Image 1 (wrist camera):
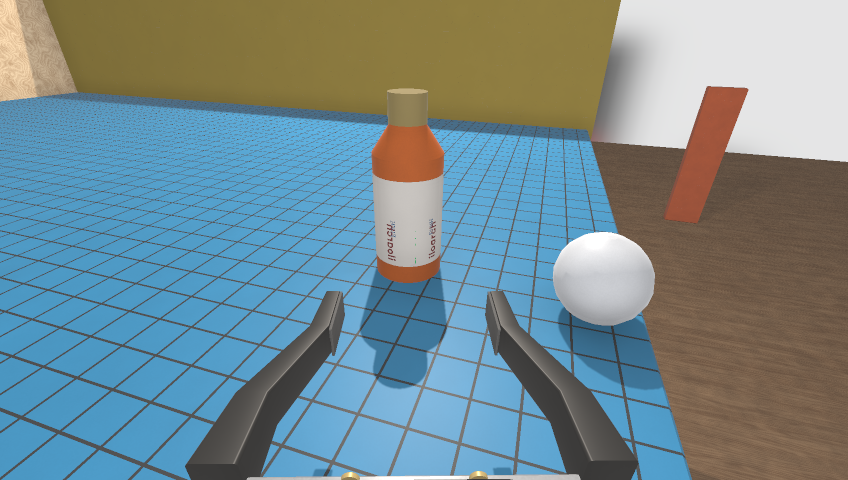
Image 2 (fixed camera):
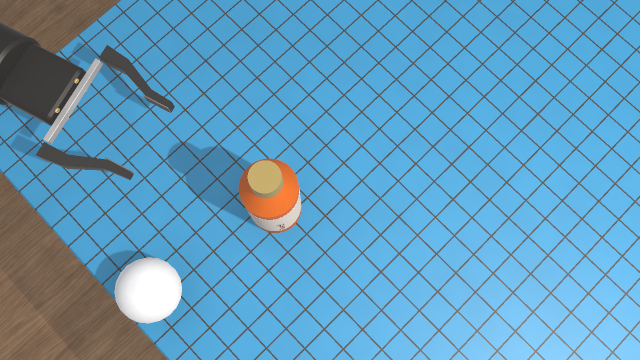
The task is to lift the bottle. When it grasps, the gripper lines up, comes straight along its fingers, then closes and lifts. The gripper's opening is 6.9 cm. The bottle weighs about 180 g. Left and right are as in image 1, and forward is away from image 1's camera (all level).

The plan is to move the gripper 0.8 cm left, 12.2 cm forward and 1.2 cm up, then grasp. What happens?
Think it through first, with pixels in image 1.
Open fingertips: (362, 190) and (454, 190)
Their height above the table: 7.0 cm
Way in: clear.
The fingers overlap it by 1.9 cm from their tips.
Width at the pads: 5.0 cm
Once gripped, the pads press on it about 20° from head-on.
Weight: about 180 g
Center of mass: (408, 201)
The pads can hold that.
Answer: It's held firmly, and lifts cleanly.

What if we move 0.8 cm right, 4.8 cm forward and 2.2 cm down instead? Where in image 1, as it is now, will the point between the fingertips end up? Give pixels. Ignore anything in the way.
(429, 284)

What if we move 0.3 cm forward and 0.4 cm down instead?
(415, 305)

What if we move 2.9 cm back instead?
(413, 346)

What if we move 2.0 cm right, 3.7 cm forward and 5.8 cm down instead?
(448, 340)

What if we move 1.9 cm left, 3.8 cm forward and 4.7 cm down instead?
(386, 325)

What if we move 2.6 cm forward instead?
(416, 273)

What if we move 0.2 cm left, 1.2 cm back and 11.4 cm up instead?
(408, 38)
